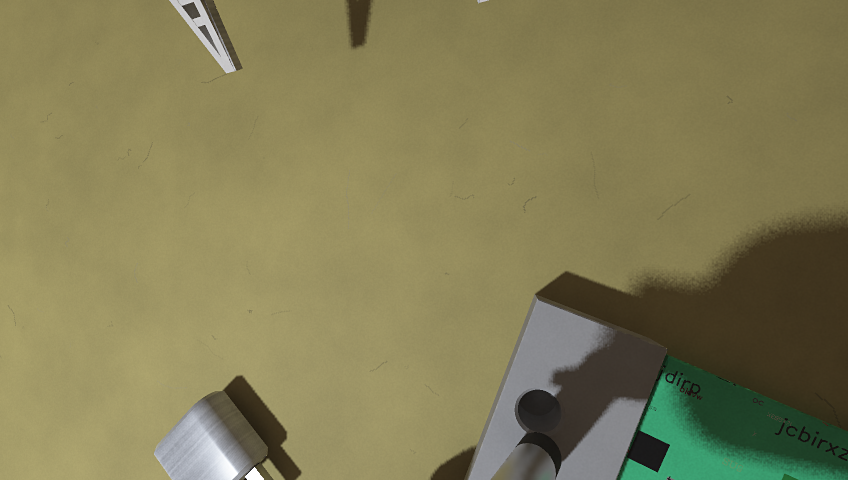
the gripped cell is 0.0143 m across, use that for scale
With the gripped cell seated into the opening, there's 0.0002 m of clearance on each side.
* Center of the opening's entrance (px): x=539, y=412
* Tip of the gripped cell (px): x=539, y=454
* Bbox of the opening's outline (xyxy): [517, 390, 561, 433]
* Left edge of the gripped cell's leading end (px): x=518, y=453
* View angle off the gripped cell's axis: 23.5°
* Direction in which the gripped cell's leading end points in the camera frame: [0.47, 0.12, 0.87]
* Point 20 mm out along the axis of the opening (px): x=544, y=438
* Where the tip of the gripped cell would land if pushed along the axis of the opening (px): x=539, y=449
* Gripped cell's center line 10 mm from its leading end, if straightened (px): x=541, y=470

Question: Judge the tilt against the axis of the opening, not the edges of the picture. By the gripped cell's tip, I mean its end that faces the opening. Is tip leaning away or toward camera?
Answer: away

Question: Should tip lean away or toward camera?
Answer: toward

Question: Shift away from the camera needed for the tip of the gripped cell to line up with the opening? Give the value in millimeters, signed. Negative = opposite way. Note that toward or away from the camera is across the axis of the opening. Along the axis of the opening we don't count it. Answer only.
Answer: -13

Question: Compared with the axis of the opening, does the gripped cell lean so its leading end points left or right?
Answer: Right
